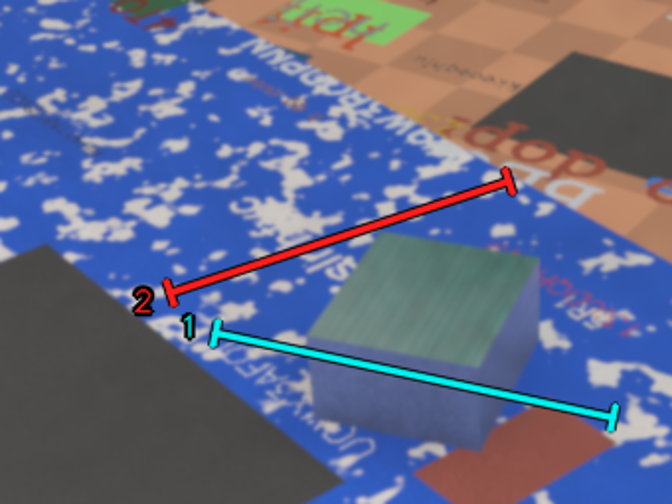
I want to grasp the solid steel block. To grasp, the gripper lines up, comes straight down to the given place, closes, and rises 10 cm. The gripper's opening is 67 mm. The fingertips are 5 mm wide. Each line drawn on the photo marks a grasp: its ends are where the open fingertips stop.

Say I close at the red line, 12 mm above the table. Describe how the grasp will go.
The fingers miss it, and close on air.
